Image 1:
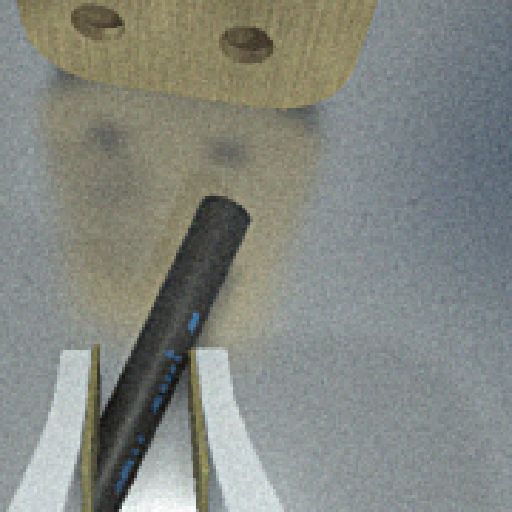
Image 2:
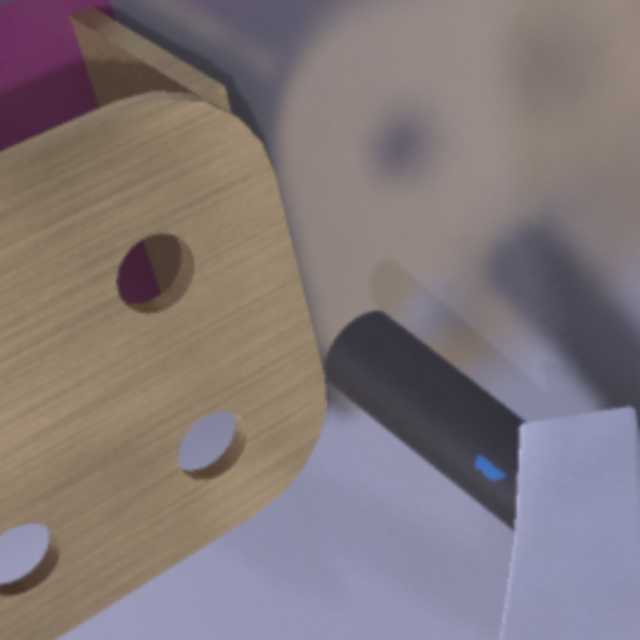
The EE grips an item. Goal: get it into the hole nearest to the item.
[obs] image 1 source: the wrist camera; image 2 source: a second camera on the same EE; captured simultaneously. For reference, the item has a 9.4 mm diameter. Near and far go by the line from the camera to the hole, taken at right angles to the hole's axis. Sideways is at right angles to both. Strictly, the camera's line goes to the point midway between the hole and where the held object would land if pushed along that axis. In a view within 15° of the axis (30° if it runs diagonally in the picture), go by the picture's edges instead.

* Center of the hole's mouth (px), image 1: [246, 45]
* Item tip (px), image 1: [227, 208]
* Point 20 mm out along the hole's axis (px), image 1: [230, 145]
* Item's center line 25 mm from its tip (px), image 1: [168, 337]
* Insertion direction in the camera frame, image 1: [0.17, -0.95, 0.27]
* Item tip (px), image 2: [354, 345]
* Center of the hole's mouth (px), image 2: [156, 274]
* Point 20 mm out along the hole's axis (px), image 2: [260, 351]
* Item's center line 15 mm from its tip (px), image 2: [460, 429]
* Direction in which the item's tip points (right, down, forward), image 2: [-0.77, -0.59, 0.26]
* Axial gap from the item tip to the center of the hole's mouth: 28.2 mm
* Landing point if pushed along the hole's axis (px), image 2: [202, 239]
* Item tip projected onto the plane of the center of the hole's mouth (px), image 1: [249, 69]
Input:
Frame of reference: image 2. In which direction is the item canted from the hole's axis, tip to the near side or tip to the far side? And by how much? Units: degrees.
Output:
16 deg to the near side
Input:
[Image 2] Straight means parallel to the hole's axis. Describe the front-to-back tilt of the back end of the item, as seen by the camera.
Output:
Leaning away from the camera
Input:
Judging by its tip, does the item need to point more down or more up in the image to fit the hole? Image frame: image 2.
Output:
down
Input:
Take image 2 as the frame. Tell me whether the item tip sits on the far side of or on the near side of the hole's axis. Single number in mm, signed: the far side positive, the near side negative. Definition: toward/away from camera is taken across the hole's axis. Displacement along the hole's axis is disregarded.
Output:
2.2
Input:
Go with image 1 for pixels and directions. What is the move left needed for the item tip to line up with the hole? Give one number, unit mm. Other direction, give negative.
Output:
1.3
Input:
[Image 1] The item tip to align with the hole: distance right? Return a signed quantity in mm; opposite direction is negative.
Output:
-1.3
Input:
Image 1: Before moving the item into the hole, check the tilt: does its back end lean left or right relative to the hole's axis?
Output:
Left
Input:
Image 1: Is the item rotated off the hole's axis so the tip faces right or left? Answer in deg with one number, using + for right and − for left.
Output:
15
